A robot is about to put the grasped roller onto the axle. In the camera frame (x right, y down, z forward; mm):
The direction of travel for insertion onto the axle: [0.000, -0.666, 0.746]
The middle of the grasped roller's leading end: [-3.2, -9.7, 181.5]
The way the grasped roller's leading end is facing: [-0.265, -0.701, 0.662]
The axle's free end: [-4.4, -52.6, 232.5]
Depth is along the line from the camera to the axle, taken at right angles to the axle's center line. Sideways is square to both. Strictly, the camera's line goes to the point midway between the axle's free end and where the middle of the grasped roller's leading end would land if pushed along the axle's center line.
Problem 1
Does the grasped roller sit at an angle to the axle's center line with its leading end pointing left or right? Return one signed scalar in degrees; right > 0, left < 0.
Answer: -16
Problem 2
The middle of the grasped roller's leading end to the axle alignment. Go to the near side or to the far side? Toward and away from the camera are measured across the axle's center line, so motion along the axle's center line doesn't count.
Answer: Far side
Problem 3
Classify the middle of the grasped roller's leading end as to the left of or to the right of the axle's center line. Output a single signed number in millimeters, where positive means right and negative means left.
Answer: 1.1
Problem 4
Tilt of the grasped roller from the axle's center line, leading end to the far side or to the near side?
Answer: Near side
